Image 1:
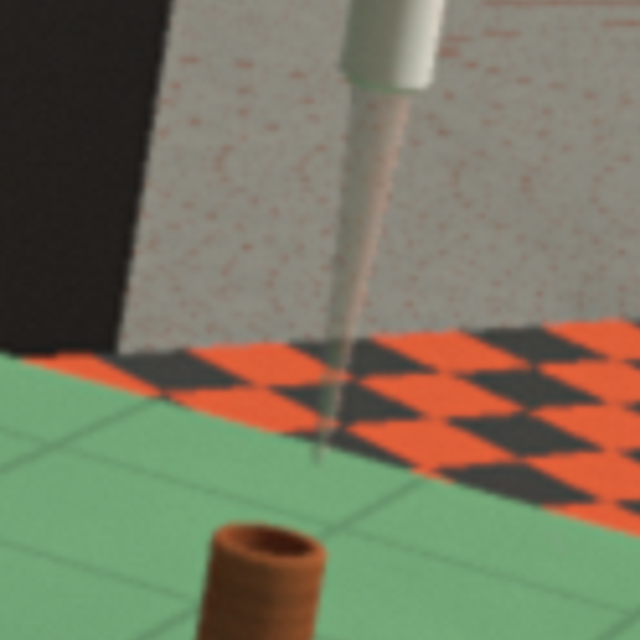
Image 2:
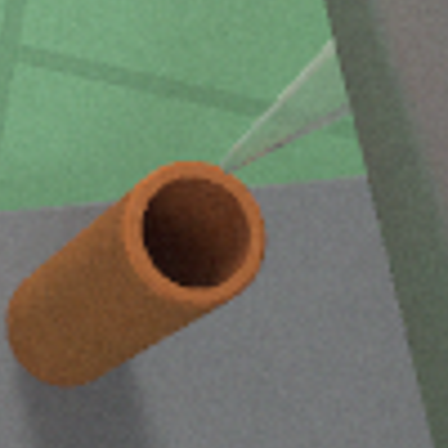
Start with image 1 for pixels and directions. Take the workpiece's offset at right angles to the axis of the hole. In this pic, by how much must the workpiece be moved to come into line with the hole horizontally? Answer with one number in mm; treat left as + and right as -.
+3 mm
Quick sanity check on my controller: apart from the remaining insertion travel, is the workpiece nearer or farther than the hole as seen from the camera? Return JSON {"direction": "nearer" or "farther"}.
{"direction": "nearer"}
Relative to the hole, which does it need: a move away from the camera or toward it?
away
